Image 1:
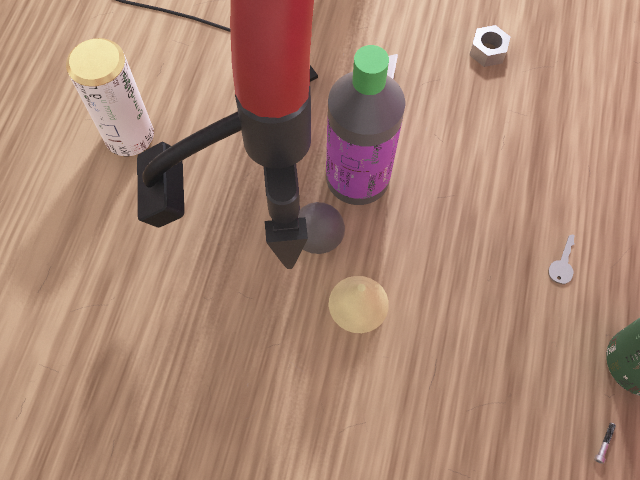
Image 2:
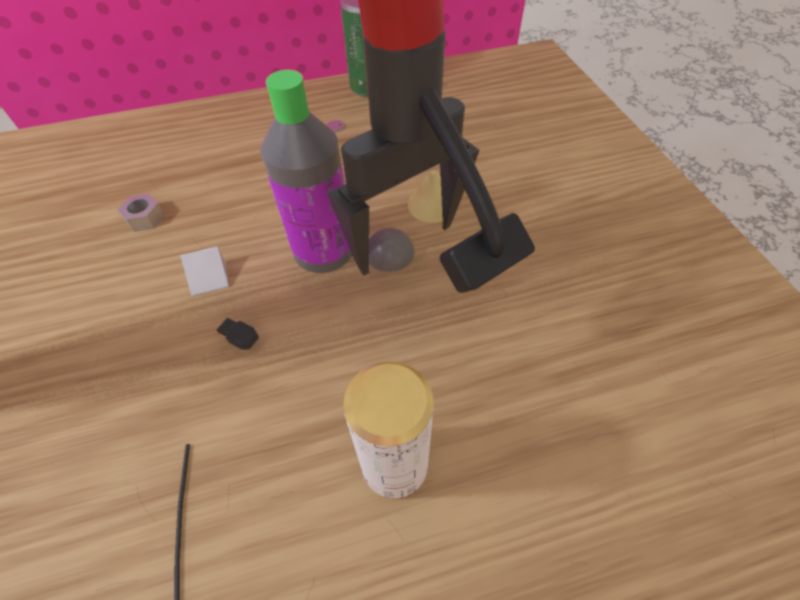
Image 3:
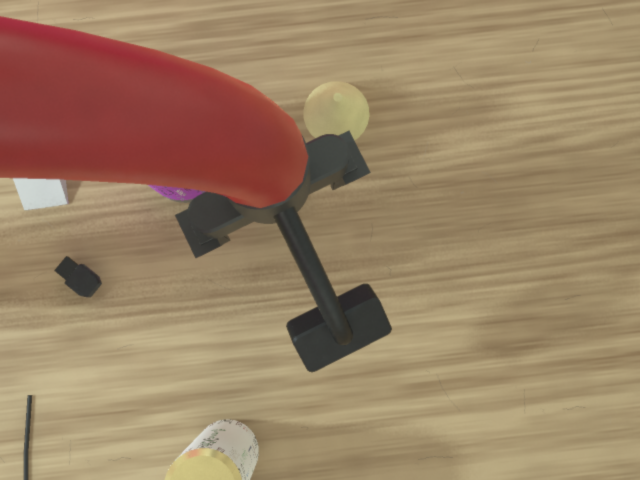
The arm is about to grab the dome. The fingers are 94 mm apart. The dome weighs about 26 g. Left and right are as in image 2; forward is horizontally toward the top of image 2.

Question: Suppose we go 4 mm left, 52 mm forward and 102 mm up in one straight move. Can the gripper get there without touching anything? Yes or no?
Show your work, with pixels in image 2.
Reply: Path of the gripper's tip: (407, 250) to (401, 130)
Height above the table: 34 mm to 136 mm
Nothing is in the way.
Answer: Yes
